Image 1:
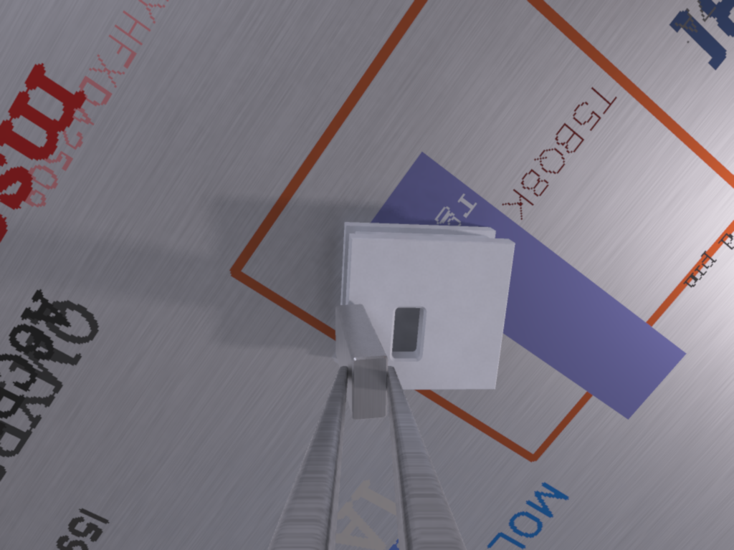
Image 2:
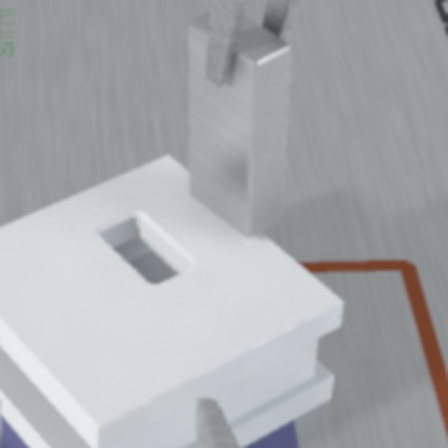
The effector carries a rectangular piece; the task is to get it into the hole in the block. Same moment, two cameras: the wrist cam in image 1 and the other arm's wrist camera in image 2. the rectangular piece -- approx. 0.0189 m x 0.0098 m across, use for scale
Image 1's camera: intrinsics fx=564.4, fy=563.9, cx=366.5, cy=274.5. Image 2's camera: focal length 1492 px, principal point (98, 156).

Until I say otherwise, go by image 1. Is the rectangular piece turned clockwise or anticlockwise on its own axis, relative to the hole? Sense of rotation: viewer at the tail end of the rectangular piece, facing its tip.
anticlockwise
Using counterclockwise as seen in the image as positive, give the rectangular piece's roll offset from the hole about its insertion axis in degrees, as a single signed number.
3
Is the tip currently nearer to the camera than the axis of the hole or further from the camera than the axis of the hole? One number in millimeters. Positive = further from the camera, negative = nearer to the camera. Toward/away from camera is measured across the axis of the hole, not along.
-10
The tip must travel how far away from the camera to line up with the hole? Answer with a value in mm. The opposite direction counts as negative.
10
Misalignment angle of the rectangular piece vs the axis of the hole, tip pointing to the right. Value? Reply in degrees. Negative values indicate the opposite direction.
-2
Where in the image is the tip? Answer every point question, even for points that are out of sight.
(349, 330)
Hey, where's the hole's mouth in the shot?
(408, 334)
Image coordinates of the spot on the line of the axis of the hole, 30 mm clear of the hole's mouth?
(426, 372)
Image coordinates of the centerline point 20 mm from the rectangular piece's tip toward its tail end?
(358, 354)
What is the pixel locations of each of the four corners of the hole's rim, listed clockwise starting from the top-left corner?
(395, 308), (424, 308), (419, 359), (391, 359)
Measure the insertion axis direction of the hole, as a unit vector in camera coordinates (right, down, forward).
[-0.12, -0.28, 0.95]
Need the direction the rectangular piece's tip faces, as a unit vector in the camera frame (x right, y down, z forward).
[-0.16, -0.28, 0.95]
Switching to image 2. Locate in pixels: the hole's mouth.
(145, 246)
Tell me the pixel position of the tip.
(234, 206)
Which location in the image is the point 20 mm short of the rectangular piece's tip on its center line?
(237, 129)
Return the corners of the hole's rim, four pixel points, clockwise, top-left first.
(96, 229), (137, 211), (195, 263), (153, 283)
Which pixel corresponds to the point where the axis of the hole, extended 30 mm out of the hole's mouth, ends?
(147, 124)
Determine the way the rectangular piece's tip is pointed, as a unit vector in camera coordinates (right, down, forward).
[0.04, 0.78, 0.63]
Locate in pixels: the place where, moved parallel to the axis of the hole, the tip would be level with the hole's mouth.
(234, 213)
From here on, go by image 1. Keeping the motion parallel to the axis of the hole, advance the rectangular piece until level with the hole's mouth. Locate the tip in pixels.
(349, 328)
